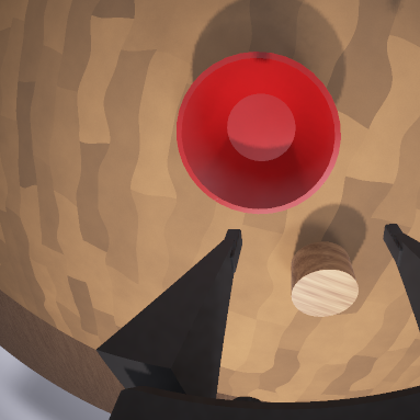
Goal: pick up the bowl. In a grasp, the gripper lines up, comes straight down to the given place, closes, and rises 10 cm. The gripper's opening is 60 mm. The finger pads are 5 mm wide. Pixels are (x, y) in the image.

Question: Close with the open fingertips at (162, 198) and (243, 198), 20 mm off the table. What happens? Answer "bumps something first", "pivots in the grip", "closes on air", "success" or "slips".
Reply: bumps something first
